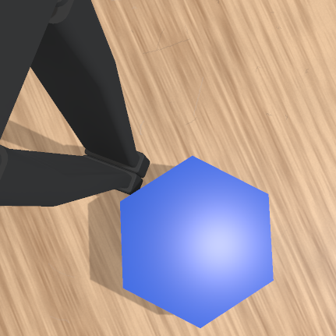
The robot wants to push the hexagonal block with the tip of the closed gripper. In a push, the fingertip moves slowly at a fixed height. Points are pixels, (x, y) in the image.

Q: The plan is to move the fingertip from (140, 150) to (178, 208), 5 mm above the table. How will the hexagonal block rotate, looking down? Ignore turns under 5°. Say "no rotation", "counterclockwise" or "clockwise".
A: no rotation
